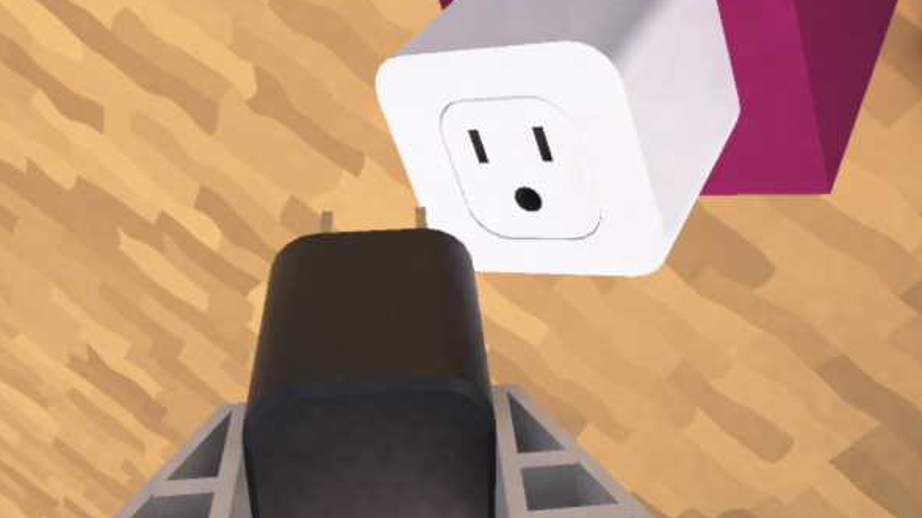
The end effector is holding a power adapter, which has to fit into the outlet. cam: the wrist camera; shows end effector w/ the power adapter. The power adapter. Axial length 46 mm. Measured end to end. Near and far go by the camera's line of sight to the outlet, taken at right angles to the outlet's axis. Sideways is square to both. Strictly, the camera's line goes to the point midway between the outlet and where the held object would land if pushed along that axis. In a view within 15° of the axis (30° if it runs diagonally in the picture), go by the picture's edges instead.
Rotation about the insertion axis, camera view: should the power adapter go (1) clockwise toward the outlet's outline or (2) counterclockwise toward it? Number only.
2

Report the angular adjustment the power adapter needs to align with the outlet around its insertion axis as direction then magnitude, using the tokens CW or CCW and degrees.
CCW 17

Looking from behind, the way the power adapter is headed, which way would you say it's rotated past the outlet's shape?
Clockwise.

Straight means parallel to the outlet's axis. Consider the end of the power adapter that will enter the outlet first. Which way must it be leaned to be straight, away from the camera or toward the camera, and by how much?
Toward the camera, 25°

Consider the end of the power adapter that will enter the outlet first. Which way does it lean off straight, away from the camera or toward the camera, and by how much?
Away from the camera, 25°

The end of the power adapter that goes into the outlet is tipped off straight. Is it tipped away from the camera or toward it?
away

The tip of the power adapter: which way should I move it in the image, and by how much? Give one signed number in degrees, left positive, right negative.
-21°

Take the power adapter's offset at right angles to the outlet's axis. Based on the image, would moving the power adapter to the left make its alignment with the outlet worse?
Yes

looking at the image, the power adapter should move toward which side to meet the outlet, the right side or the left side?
the right side

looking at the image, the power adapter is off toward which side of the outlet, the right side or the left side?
the left side

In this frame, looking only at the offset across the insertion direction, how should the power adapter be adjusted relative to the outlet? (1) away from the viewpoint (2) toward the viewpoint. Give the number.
1

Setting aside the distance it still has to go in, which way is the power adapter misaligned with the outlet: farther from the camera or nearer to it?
Nearer

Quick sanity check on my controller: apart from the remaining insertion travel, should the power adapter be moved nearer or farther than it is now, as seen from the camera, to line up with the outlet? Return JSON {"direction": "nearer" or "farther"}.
{"direction": "farther"}
